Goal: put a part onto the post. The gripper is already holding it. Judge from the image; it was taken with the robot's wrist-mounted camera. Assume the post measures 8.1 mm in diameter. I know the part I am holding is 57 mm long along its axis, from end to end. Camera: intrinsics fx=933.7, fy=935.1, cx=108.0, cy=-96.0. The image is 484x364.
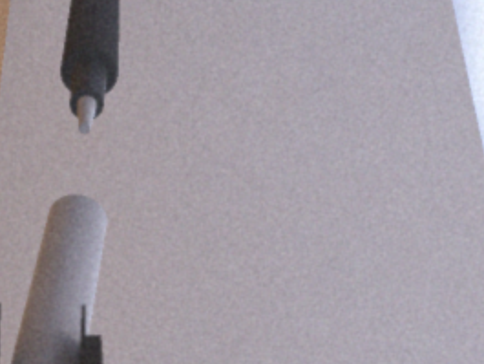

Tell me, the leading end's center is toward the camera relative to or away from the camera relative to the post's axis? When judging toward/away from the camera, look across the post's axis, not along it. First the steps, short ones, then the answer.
Leading end at (77,217), post at (84,128)
Gap along the axis ≈ 15.1 mm
Pushed straight on, it lands at (81,174)
Its miss has a component of 45.7 px away from the camera
Scale that way ≈ 4.41 px/mm
Offset = 45.7 / 4.41 = 10.4 mm
Final answer: Away
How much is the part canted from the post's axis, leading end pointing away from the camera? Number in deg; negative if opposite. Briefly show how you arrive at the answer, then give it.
If it were straight, the part would be seen about 34° from end-on
It's seen about 41° from end-on
Its back end leans 41 - 34 = 7° away from the camera, so its leading end points toward the camera
Final answer: -7
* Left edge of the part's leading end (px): (48,213)
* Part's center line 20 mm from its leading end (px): (61,298)
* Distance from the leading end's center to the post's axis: 10.4 mm
